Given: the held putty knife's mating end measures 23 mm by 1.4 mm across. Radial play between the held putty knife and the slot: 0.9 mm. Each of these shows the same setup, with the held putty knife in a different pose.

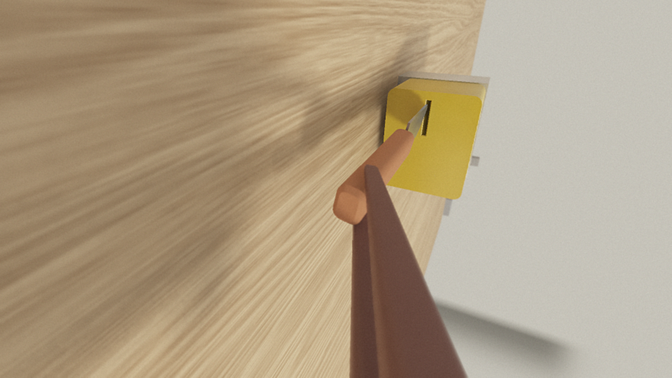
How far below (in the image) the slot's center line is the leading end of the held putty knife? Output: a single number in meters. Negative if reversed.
-0.0002

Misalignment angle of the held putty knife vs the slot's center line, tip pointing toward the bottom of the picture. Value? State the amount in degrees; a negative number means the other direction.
0.0
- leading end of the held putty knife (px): [423, 117]
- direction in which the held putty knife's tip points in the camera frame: [0.42, -0.42, 0.80]
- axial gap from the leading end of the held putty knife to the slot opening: 0.0001 m

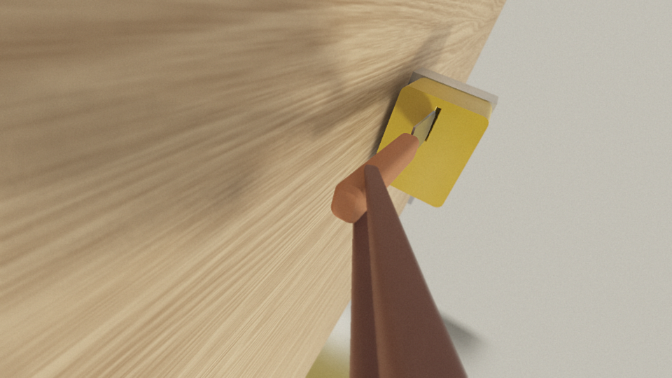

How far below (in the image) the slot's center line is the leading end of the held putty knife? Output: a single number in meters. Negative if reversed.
0.0000

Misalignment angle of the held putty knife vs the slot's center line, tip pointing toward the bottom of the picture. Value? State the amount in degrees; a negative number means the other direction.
+1.3
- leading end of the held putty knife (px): [431, 124]
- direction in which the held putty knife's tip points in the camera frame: [0.47, -0.38, 0.80]
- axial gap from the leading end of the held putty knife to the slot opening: 0.0003 m

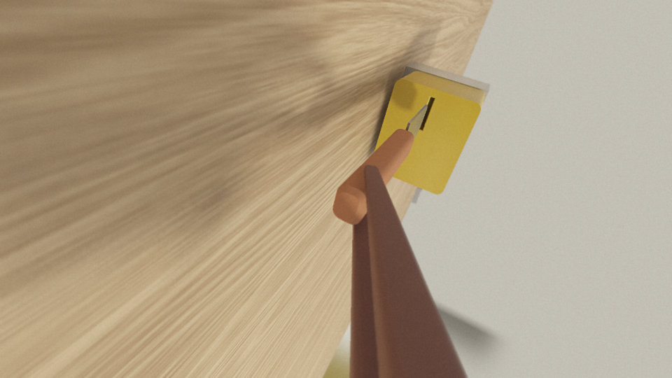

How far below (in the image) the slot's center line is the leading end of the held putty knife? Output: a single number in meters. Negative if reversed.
0.0000

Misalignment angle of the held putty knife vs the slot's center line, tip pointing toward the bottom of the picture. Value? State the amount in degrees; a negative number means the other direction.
0.0
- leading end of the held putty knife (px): [423, 117]
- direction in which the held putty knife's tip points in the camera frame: [0.42, -0.42, 0.80]
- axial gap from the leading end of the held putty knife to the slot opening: 0.0114 m

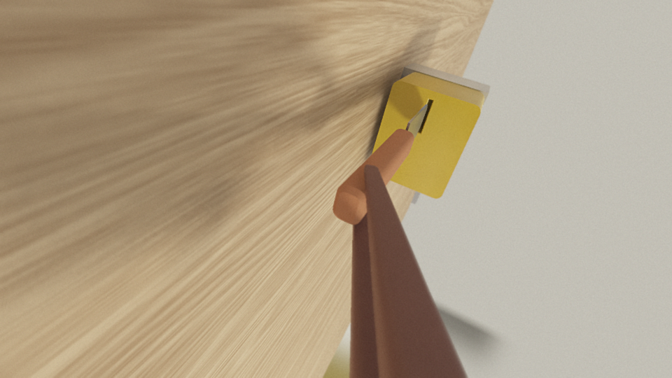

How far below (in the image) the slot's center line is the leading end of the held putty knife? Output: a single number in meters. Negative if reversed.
-0.0001

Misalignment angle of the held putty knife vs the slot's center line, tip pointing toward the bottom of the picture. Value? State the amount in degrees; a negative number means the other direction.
0.0
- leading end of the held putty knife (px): [423, 117]
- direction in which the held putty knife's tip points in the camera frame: [0.42, -0.42, 0.80]
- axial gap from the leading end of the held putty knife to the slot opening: 0.0040 m

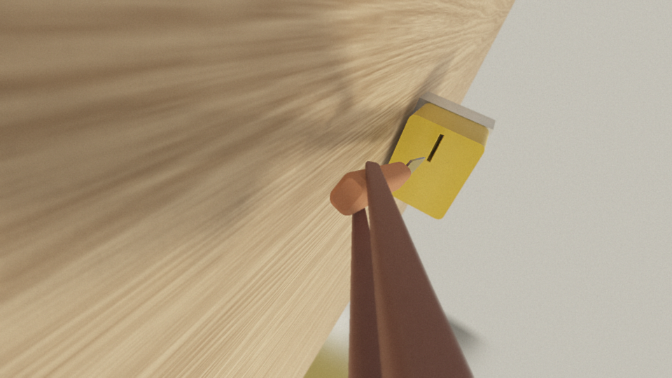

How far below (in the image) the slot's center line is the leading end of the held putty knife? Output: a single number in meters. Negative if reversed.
+0.0068

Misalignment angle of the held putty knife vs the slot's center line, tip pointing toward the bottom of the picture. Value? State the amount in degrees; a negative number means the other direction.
+17.2
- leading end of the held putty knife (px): [415, 168]
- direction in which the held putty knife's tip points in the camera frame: [0.41, -0.13, 0.90]
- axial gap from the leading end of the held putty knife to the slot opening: 0.0317 m

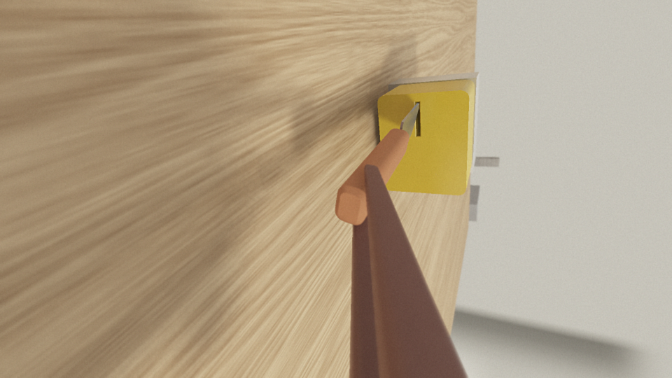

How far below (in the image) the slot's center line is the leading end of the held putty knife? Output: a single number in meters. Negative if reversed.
-0.0021

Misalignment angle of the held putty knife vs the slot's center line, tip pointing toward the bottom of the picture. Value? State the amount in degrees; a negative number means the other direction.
-0.1
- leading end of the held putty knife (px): [416, 117]
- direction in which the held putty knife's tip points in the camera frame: [0.38, -0.43, 0.82]
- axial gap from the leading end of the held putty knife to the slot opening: 0.0017 m

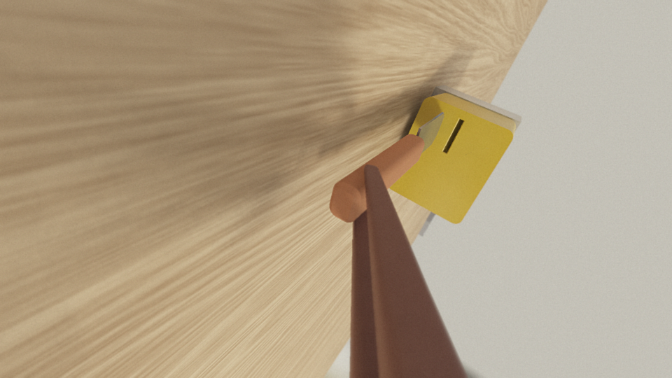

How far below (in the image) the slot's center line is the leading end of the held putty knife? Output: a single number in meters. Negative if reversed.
-0.0064

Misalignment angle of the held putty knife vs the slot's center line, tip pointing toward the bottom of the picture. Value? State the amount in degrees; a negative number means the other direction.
-4.0
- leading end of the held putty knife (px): [439, 126]
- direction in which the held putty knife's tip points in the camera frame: [0.52, -0.36, 0.78]

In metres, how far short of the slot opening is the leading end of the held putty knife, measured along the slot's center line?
Unclear from nearly end-on: probably 0.0000 to 0.0110 m. A side view would settle it.
